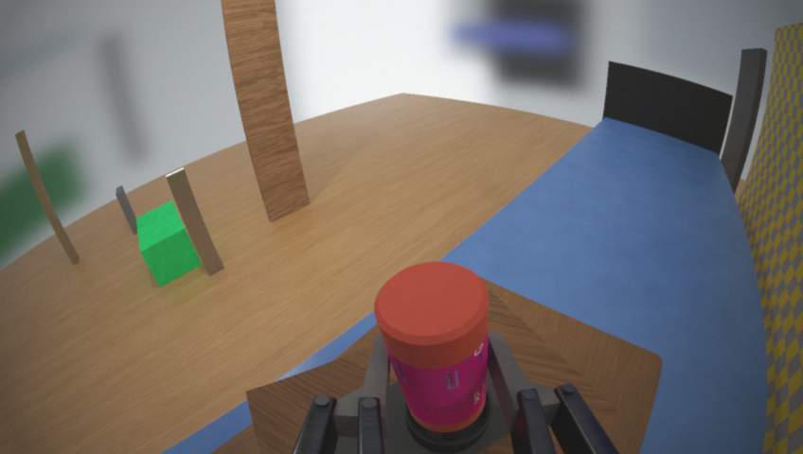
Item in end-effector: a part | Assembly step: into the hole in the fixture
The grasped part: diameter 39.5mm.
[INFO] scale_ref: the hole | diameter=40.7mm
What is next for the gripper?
Tilt the part's rear end 6° to the right, pivoting on its bottom. Shift the part 1.3 mm to the right. Then push it straight in.
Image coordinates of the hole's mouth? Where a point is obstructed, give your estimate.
(448, 405)
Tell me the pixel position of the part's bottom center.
(446, 399)
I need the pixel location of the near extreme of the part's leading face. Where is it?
(443, 430)
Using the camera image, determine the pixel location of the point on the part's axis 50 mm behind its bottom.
(438, 345)
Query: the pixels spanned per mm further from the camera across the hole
1.6
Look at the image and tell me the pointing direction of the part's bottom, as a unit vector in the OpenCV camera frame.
[0.17, 0.85, 0.50]
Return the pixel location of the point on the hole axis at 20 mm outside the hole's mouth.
(450, 389)
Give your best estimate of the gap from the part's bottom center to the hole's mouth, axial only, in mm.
8.2 mm
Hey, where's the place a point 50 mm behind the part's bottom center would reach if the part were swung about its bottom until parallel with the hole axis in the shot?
(451, 347)
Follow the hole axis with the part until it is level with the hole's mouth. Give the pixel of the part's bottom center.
(446, 405)
